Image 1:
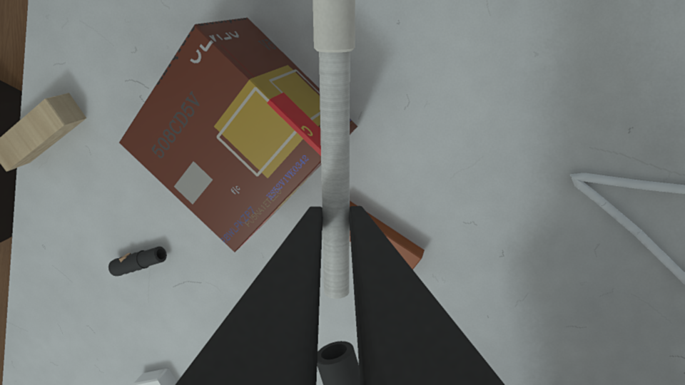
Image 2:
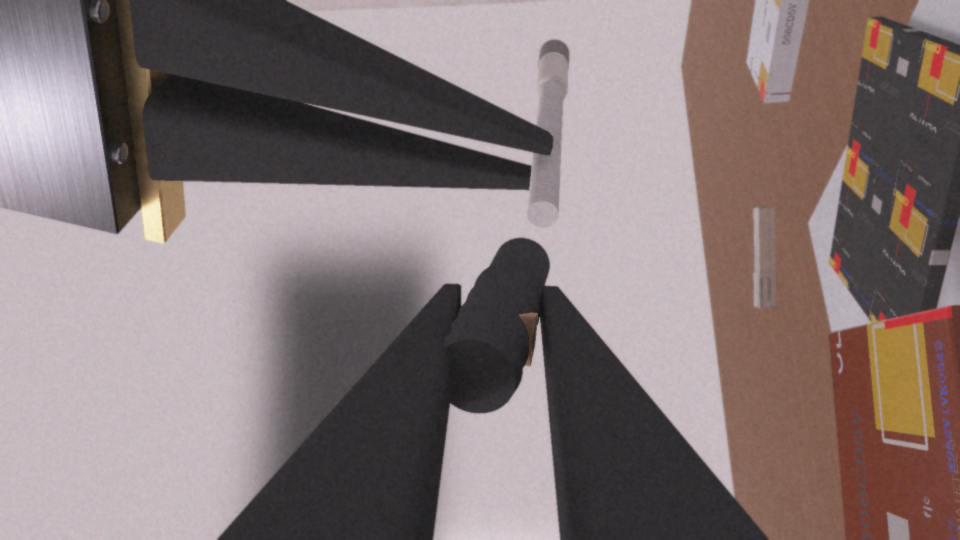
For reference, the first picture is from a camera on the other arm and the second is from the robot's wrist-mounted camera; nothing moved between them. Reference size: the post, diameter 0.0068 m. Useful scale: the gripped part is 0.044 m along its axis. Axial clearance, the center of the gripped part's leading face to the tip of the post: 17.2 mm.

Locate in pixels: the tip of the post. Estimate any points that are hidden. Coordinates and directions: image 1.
[336, 291]
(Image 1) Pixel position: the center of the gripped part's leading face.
[333, 351]
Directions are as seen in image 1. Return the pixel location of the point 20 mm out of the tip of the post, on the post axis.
[337, 352]
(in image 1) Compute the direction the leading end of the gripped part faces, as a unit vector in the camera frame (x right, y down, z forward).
[-0.26, -0.94, -0.21]
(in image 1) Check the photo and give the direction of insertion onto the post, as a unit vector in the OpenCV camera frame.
[0.00, -0.93, -0.37]
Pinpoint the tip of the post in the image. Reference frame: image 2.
[542, 214]
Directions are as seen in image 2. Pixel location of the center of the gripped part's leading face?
[522, 263]
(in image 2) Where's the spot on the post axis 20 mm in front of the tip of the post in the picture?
[538, 272]
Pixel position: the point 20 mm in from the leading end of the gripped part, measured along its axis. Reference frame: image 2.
[504, 305]
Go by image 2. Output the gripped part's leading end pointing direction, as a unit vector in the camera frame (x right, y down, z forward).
[0.21, -0.37, 0.91]
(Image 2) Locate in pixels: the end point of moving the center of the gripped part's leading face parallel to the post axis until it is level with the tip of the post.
[527, 214]
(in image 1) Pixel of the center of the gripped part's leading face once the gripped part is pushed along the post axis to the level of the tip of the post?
[333, 298]
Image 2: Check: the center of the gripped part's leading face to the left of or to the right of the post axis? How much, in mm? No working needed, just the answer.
3.3 mm left
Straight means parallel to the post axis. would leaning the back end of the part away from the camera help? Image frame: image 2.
yes
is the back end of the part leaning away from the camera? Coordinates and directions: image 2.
no
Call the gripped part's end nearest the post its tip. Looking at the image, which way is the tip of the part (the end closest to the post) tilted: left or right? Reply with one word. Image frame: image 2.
right
